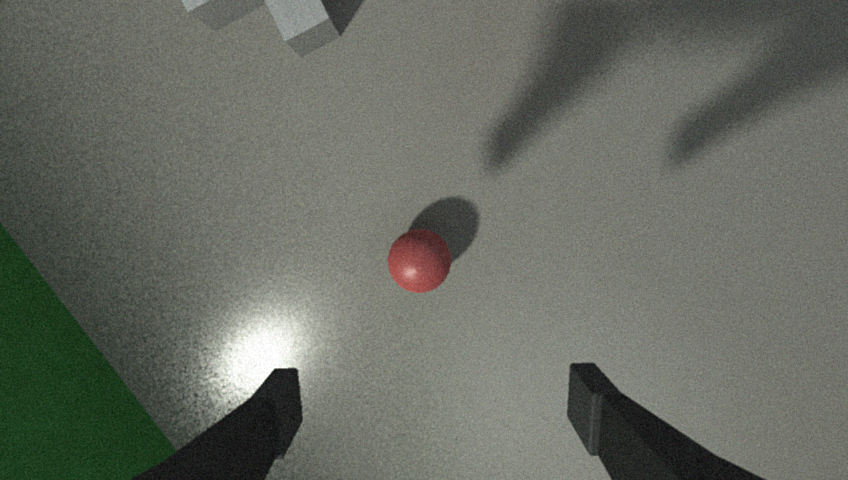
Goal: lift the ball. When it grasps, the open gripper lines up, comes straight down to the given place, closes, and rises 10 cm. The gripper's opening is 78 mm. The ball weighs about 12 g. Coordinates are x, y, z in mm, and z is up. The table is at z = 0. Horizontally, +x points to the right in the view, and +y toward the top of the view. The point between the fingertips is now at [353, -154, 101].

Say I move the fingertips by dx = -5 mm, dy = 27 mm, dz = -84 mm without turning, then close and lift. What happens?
It's held firmly, and lifts cleanly.

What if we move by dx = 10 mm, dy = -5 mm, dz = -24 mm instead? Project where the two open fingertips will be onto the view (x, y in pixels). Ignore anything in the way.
[354, 367] and [568, 363]

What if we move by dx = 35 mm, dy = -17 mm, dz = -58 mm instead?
[423, 350] and [589, 347]
